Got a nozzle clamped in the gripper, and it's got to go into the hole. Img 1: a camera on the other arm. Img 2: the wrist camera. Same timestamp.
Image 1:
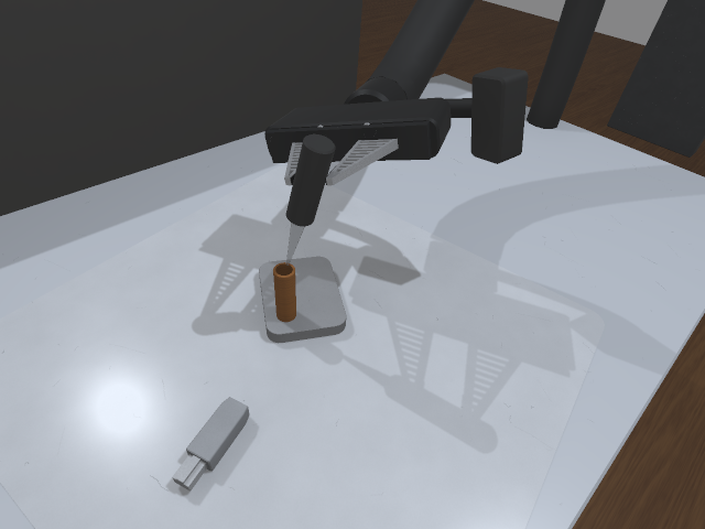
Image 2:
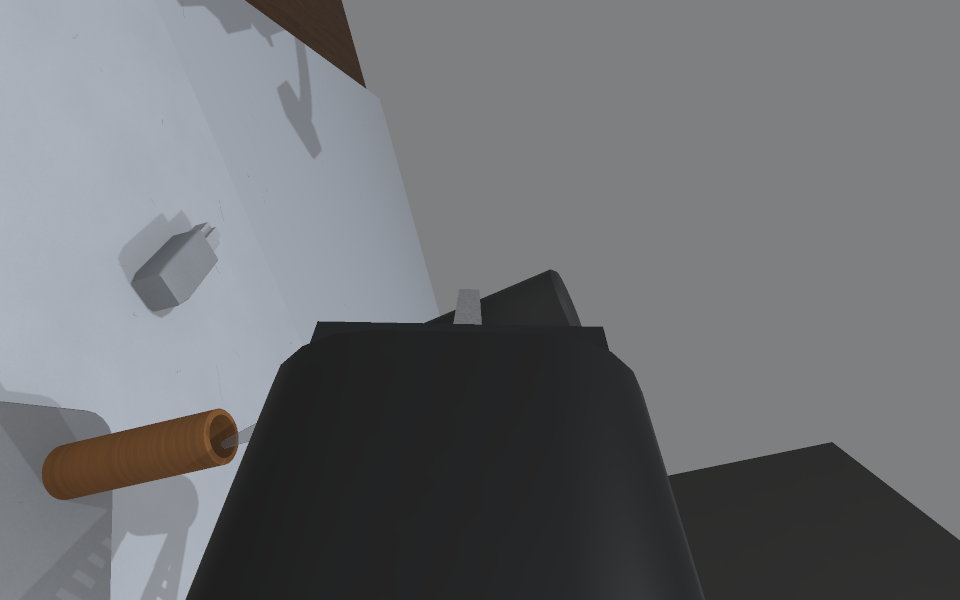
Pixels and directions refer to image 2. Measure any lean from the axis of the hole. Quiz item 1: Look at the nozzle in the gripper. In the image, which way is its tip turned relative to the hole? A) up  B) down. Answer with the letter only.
B
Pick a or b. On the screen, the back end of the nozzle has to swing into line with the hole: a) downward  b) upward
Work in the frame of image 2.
a
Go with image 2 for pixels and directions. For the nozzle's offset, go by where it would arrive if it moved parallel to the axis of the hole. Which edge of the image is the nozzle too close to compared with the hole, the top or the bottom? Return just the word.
bottom
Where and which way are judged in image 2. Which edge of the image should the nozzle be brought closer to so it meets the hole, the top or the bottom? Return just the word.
top
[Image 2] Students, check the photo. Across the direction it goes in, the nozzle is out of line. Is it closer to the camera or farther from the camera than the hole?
Closer
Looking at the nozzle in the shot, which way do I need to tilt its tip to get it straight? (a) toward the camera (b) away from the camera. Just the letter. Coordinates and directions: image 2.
a
